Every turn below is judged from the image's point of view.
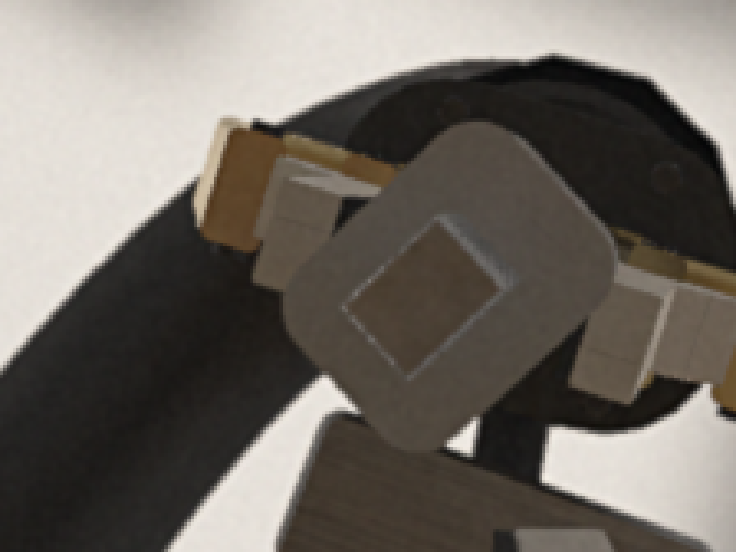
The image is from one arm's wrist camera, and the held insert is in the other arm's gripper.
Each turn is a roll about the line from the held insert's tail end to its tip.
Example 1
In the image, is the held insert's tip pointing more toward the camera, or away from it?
Toward
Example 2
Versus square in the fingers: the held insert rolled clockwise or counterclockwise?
Clockwise
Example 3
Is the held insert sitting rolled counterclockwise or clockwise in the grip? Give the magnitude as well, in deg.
Clockwise, 29.7 degrees
